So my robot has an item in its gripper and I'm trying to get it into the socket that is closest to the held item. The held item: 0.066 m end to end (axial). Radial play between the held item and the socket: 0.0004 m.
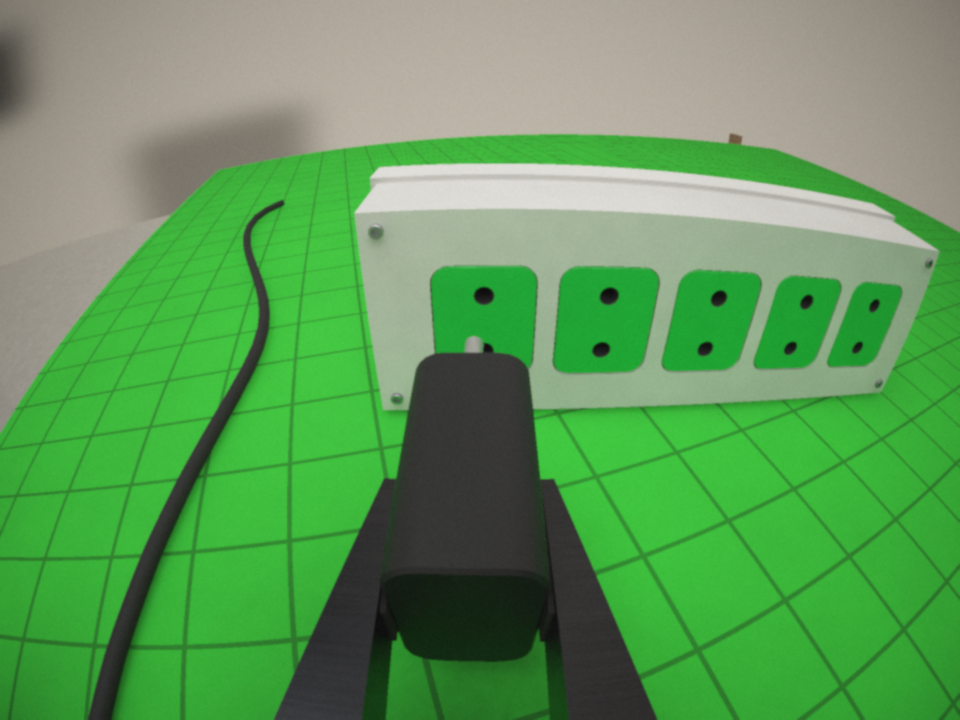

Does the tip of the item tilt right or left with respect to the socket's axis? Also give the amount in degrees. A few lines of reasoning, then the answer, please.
Tip at (474, 373)
50 mm back along its center line: (468, 545)
If it were straight, that would be at (473, 542)
The difference has a component of 4.3 px left
At about 5.61 px/mm, that's 4.3 / 5.61 = 0.8 mm
Its tail end leans asin(0.8 / 50) = 1° that way, so its tip points right
So: 1 deg right

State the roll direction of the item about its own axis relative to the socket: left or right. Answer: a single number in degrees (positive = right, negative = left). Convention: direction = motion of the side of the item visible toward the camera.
1

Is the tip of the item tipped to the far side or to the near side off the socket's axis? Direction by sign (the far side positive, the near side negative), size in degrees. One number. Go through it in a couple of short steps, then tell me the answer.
If it were straight, the item would be seen about 37° from end-on
It's seen about 39° from end-on
Its tail end leans 39 - 37 = 2° to the far side, so its tip points to the near side
So: -2

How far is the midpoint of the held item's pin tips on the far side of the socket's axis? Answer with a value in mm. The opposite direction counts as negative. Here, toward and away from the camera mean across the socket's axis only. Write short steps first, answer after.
Tip at (474, 373), socket at (484, 324)
Gap along the axis ≈ 24.1 mm
Pushed straight in, it lands at (474, 324)
Its miss has a component of 0.1 px to the near side
Scale that way ≈ 2.89 px/mm
Offset = 0.1 / 2.89 = 0.0 mm
So: 0.0

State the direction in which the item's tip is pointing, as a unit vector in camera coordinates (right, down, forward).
[0.02, -0.59, 0.81]
